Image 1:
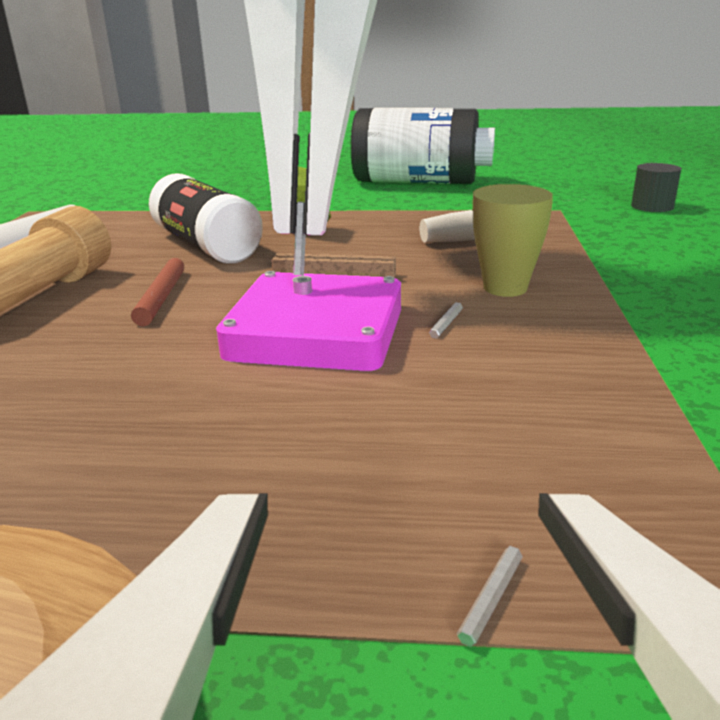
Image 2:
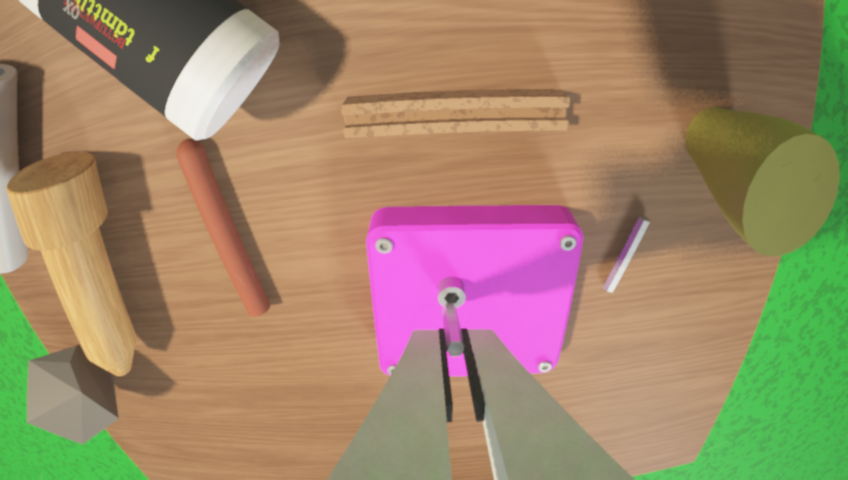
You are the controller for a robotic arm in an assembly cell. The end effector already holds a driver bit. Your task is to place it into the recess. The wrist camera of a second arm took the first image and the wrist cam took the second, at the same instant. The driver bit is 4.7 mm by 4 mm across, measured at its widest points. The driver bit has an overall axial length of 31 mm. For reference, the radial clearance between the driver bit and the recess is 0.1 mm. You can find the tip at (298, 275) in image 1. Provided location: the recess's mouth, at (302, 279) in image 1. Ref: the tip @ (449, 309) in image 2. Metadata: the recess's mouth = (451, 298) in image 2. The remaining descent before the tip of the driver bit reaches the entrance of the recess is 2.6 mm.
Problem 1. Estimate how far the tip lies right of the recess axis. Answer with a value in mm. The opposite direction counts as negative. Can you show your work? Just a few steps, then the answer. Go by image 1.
Tip at (298, 275), recess at (302, 279)
Gap along the axis ≈ 2.6 mm
Pushed straight in, it lands at (298, 281)
Its miss has a component of 3.4 px left
Scale that way ≈ 2.33 px/mm
Offset = 3.4 / 2.33 = 1.5 mm
Answer: -1.5
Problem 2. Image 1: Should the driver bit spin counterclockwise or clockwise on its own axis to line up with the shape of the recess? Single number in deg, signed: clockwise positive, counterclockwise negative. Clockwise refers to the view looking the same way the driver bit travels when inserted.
-1
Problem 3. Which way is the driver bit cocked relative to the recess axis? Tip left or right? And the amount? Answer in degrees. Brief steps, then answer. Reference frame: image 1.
Tip at (298, 275)
30 mm back along its center line: (301, 204)
If it were straight, that would be at (293, 206)
The difference has a component of 8.3 px right
At about 2.41 px/mm, that's 8.3 / 2.41 = 3.4 mm
Its back end leans asin(3.4 / 30) = 7° that way, so its tip points left
Answer: 7 degrees left
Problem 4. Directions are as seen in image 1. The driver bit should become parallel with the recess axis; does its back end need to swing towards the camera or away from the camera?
towards
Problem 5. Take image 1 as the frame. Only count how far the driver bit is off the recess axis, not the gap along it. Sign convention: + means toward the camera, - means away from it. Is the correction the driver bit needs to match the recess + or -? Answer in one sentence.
The correction is -.
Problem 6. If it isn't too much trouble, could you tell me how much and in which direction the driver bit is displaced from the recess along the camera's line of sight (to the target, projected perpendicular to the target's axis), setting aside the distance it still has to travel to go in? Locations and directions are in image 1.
2.1 mm toward the camera
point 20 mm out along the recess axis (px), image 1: (299, 234)
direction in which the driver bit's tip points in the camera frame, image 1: [-0.06, 0.99, 0.13]
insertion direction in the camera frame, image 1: [0.03, 0.88, 0.47]
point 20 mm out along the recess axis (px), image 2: (454, 343)
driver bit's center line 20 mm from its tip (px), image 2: (453, 333)
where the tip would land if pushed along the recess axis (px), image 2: (449, 304)
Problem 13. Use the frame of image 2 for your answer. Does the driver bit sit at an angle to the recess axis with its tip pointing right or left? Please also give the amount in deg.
2 degrees left
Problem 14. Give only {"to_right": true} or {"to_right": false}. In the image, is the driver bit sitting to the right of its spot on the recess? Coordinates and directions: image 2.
{"to_right": false}
